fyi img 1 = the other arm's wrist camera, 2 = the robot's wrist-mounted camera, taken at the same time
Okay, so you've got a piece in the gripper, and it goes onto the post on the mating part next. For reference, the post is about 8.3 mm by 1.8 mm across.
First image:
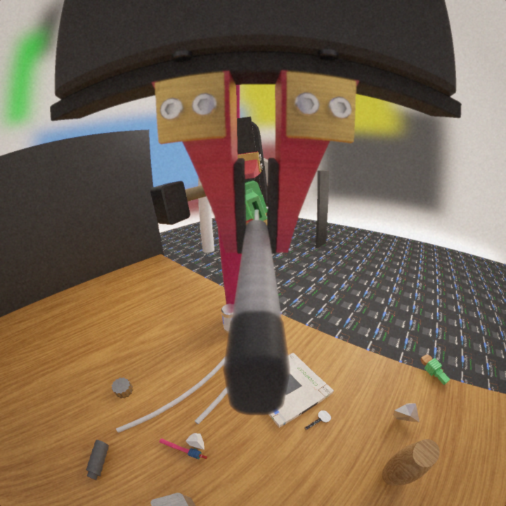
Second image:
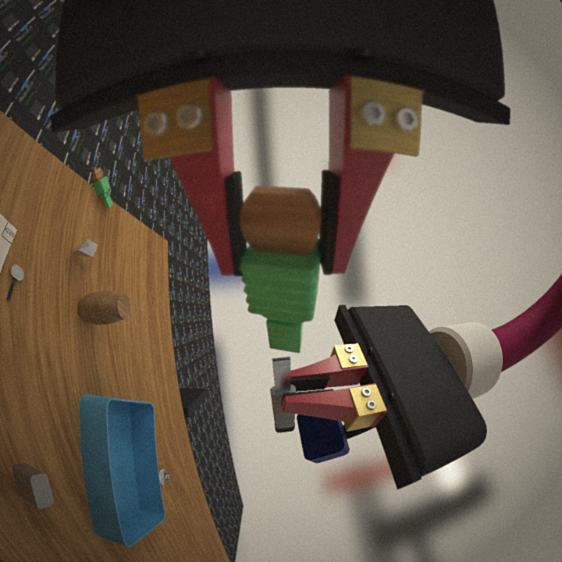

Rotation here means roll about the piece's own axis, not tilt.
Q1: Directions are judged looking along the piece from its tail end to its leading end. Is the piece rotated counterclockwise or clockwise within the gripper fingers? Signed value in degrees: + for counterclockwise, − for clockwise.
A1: -13

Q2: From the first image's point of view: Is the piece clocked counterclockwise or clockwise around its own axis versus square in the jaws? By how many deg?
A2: Counterclockwise, 13°

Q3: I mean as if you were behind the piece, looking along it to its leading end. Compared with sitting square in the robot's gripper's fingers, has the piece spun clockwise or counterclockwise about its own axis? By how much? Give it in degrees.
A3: Clockwise, 13°
